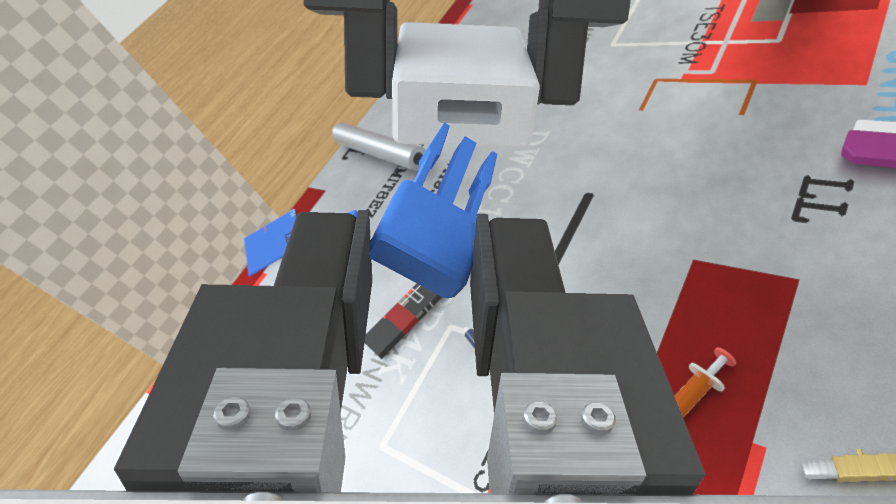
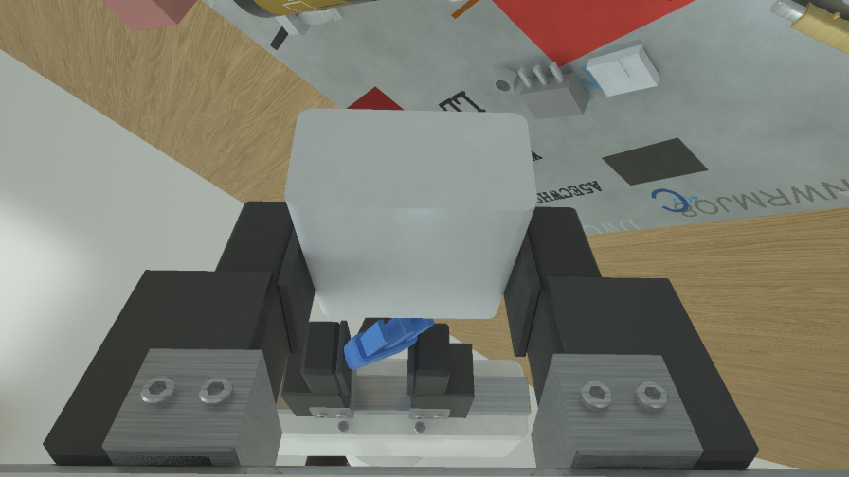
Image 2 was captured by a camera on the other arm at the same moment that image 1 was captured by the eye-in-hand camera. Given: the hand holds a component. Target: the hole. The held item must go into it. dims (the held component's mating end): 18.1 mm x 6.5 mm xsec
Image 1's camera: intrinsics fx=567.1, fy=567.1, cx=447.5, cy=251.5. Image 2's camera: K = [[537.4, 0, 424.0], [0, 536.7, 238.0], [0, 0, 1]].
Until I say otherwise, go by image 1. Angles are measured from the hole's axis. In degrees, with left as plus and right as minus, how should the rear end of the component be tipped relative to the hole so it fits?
-17°
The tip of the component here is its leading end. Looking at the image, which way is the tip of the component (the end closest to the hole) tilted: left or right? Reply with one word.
right
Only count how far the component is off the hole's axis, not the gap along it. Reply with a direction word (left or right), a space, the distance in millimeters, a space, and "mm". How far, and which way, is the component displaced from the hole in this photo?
left 2.0 mm
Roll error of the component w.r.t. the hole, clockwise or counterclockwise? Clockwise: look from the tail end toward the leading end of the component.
Clockwise
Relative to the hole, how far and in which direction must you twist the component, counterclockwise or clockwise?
Twist it 25° counterclockwise.
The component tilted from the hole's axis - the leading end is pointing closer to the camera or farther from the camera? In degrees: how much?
Closer, 7 degrees
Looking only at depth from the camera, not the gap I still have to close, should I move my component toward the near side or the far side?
Toward the far side.
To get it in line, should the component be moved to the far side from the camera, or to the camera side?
To the far side from the camera, 1.6 mm.
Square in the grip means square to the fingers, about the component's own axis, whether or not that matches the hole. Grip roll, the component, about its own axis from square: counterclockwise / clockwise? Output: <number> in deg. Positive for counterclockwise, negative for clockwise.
-23
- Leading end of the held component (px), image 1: (465, 146)
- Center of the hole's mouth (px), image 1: (469, 112)
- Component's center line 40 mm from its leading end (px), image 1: (421, 254)
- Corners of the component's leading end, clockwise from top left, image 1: (444, 122), (497, 154), (486, 169), (433, 139)
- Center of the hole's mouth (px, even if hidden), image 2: (415, 282)
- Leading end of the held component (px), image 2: (406, 322)
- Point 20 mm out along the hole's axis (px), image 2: (414, 313)
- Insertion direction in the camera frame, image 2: [0.03, -0.52, -0.85]
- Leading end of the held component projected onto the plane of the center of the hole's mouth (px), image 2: (406, 286)
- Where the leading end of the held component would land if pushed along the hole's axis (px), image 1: (462, 108)
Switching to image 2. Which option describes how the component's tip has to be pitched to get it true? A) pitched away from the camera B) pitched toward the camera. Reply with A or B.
A
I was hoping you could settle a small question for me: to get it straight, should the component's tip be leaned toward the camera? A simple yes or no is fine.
No
